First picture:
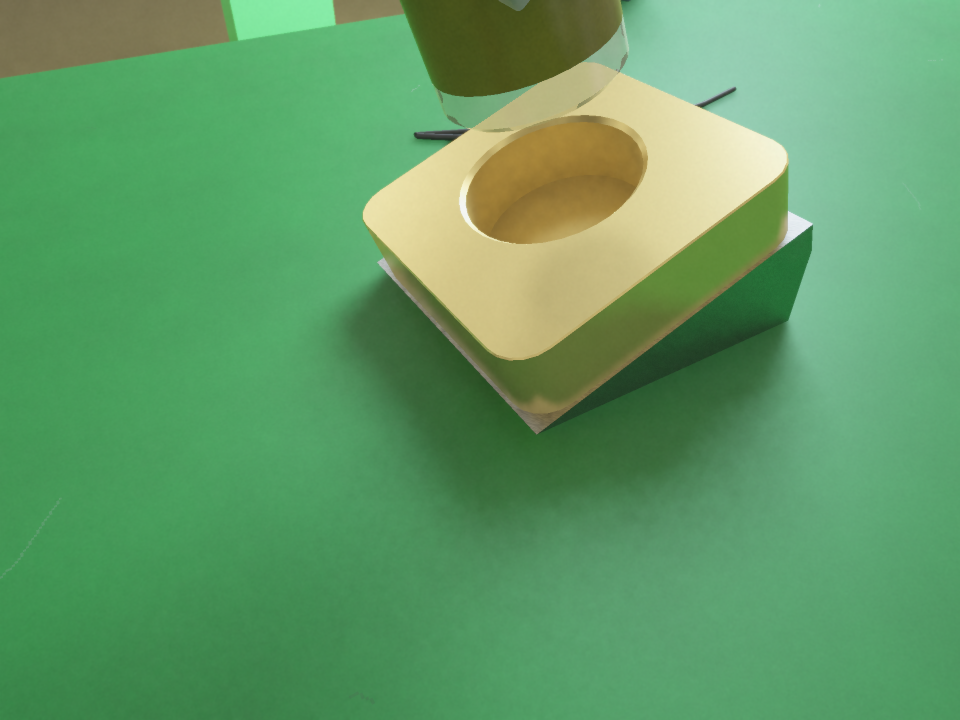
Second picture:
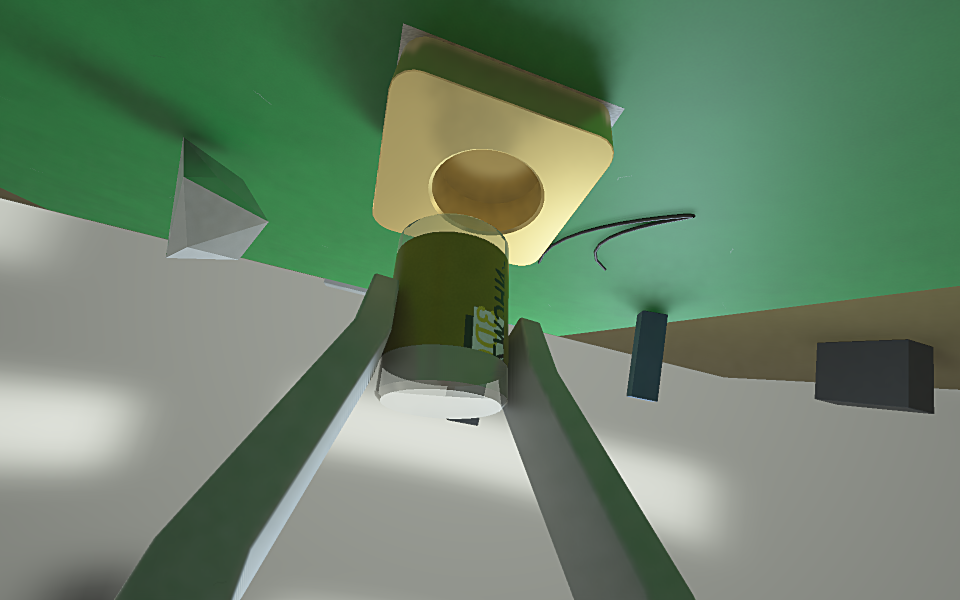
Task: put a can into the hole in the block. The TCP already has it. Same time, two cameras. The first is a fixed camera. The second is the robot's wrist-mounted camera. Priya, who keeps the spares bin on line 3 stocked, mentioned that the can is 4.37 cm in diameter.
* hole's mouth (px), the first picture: [550, 175]
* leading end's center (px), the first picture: [534, 82]
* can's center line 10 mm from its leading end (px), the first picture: [522, 40]
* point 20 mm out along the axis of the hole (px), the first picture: [531, 112]
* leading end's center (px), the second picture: [454, 245]
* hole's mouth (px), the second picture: [485, 197]
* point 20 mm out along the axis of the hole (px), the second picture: [481, 230]
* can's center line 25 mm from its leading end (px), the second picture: [449, 300]
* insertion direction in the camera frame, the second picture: [0.10, -0.84, 0.53]
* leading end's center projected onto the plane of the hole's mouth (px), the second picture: [464, 186]
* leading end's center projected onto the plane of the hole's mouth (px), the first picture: [567, 195]
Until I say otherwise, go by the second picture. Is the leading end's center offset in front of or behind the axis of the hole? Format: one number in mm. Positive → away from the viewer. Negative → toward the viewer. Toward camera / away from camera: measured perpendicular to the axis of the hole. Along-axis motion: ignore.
-4.2
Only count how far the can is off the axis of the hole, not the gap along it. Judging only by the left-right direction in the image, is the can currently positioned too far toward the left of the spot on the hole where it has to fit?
Yes
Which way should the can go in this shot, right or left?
It should go right.
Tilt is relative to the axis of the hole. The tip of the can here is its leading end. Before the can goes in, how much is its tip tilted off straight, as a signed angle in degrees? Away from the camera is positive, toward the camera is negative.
-3°
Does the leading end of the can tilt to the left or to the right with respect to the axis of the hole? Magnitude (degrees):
4° left
